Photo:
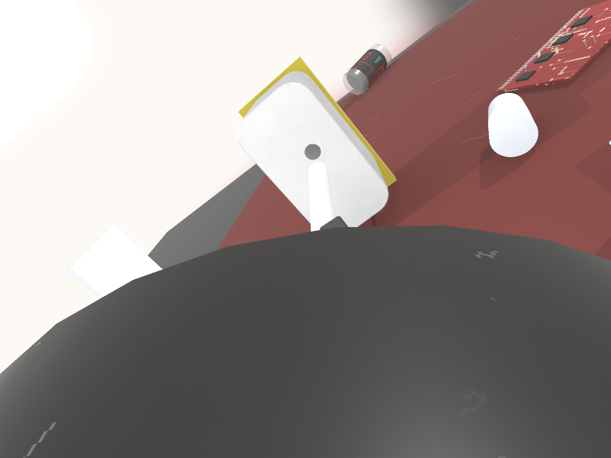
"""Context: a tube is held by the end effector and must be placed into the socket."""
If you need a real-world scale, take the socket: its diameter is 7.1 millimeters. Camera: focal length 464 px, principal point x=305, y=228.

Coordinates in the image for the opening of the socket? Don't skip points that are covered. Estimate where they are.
x=312, y=151
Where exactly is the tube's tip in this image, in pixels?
x=318, y=171
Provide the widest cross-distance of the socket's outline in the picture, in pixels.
16 px
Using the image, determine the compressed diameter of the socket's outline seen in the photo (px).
16 px
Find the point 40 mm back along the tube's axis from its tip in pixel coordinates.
x=323, y=219
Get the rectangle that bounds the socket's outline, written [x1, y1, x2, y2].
[304, 143, 320, 159]
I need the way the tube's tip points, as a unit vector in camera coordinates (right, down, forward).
[-0.01, -0.44, 0.90]
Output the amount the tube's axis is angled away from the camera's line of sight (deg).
19°
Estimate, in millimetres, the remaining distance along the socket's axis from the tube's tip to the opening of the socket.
Can't tell exactly from nearly end-on: probably 30 to 52 mm. A side view would help.
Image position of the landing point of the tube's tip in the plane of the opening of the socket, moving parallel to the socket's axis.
x=317, y=143
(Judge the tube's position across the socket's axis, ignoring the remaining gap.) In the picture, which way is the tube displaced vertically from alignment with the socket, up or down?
Up
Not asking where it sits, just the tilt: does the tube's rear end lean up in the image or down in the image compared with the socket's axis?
down
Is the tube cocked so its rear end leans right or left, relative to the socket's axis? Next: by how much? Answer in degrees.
right, 1°
